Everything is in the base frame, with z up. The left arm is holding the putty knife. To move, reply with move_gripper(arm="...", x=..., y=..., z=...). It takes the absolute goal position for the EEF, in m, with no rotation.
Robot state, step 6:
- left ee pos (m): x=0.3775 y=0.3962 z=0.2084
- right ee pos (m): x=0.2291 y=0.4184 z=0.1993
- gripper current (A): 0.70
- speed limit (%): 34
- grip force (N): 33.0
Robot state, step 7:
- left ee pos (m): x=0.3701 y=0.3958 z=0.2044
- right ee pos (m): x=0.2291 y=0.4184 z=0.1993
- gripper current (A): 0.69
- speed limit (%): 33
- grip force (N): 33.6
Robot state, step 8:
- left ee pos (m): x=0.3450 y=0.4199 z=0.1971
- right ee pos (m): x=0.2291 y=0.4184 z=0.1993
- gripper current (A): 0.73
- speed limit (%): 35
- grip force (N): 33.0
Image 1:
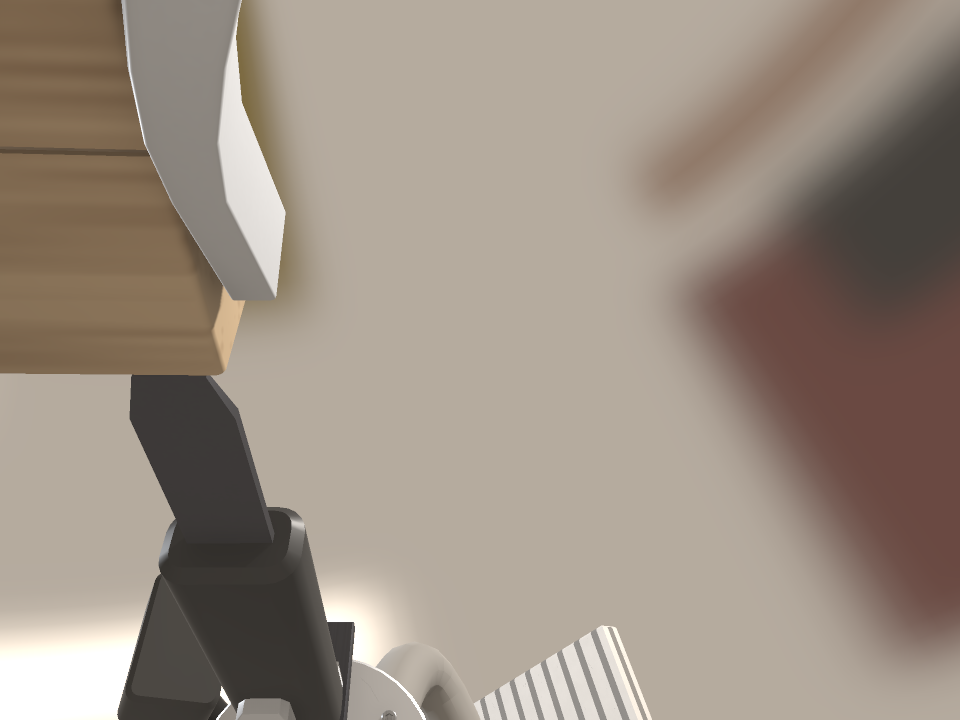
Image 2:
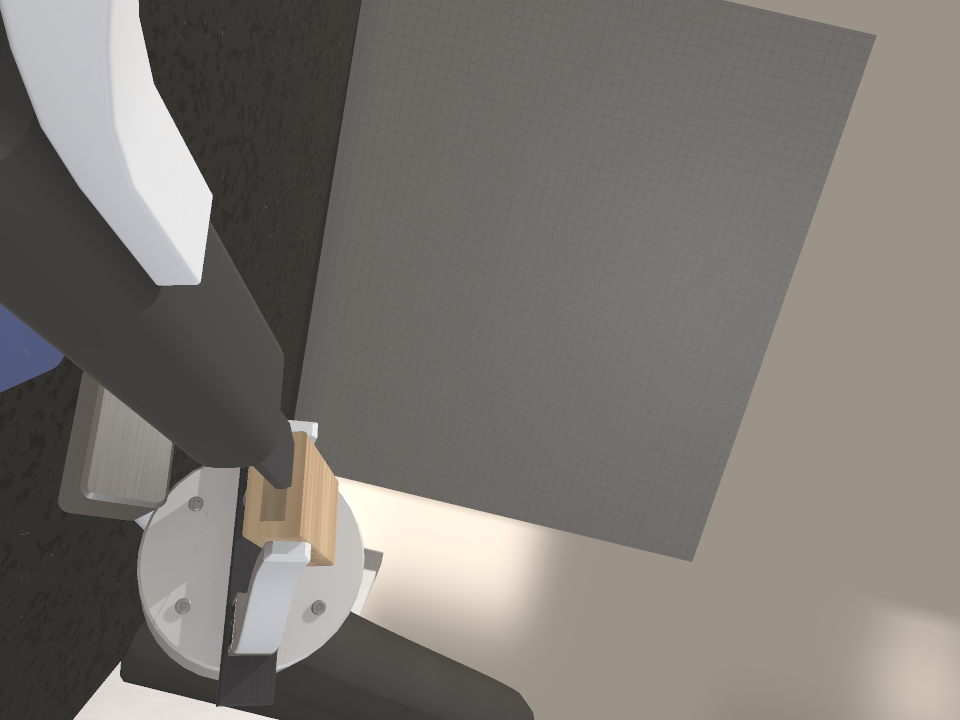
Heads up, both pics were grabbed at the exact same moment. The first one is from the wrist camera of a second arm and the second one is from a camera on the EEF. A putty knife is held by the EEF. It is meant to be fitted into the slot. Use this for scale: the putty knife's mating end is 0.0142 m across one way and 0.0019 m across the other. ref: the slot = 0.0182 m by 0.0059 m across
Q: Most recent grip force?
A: 33.0 N
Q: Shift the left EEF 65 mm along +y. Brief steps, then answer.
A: Now at x=0.3450 y=0.4199 z=0.1971
Move by x=0.0000 y=0.0650 z=0.0000
x: 0.3450 + 0.0000 = 0.3450
y: 0.4199 + 0.0650 = 0.4849
z: 0.1971 + 0.0000 = 0.1971
So: move_gripper(arm="left", x=0.3450, y=0.4849, z=0.1971)
